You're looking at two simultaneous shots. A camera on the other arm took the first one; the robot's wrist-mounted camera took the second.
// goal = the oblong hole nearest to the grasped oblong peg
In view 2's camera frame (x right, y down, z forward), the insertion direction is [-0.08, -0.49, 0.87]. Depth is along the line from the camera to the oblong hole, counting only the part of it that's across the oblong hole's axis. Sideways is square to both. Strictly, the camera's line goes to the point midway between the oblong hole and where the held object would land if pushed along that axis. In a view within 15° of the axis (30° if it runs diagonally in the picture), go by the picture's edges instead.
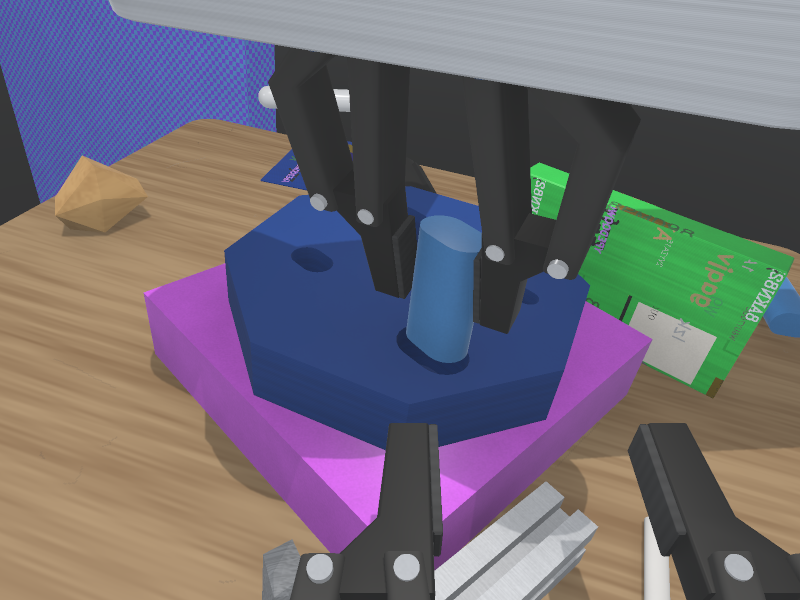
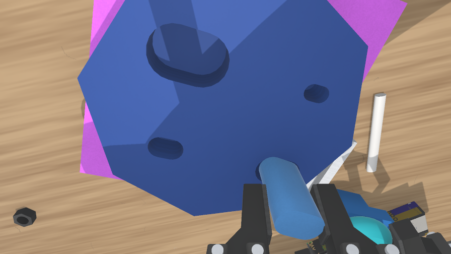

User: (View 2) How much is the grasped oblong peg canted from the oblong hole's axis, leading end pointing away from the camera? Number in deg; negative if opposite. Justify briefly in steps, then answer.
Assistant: Leading end at [278, 170]
30 mm back along its center line: [294, 211]
If it were straight, that would be at [295, 212]
The difference has a component of 1.6 px toward the camera
At about 1.59 px/mm, that's 1.6 / 1.59 = 1.0 mm
Its tail end leans asin(1.0 / 30) = 2° that way, so its leading end points away from the camera
So: 2
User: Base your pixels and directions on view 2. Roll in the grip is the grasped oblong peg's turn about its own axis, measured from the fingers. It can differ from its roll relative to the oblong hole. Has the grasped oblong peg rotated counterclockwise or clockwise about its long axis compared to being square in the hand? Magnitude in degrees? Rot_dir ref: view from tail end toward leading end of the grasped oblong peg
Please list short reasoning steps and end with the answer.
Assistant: Across its leading end, its midline runs from [260, 164] to [296, 175]
Square in the fingers, that would run from [258, 170] to [298, 169]
So it's rolled about 23° clockwise
So: Clockwise, 23 deg
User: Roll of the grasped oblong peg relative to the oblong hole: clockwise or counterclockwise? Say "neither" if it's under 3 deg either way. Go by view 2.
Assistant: Clockwise
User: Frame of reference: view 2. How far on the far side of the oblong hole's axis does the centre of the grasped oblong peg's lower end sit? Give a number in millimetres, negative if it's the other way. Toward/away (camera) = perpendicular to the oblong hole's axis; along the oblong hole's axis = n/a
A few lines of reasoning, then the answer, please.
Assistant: View 2: leading end at [278, 170], oblong hole at [277, 172]
View 1: leading end at [436, 340], oblong hole at [432, 348]
Let g be the gap along the axis, d the offset away from view 2's camera, and s the offset to the right in view 2
s ≈ 0.9 mm
In view 2 it looks -0.9 mm out along the axis: 0.66 g + 0.75 d = -0.9
In view 1 it looks 2.5 mm out along the axis: 0.76 g - 0.65 d + 0.03 s = 2.5
Solving: g = 1.3 mm, d = -2.3 mm
So: -2.3
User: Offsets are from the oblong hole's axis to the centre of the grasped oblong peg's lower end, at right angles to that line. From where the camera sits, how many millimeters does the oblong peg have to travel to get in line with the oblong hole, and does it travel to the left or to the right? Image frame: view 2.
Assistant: 0.9 mm, to the left
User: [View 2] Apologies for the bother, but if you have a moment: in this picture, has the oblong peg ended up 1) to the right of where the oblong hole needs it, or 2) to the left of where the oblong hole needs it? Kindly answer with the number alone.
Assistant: 1
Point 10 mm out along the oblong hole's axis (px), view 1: [437, 323]
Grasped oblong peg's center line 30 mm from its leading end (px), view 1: [450, 258]
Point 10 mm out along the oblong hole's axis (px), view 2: [282, 184]
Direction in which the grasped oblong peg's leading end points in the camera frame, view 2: [-0.06, -0.46, 0.89]
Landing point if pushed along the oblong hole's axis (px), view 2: [277, 168]
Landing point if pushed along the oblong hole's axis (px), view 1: [435, 344]
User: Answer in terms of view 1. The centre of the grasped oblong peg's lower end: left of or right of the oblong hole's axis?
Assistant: Right
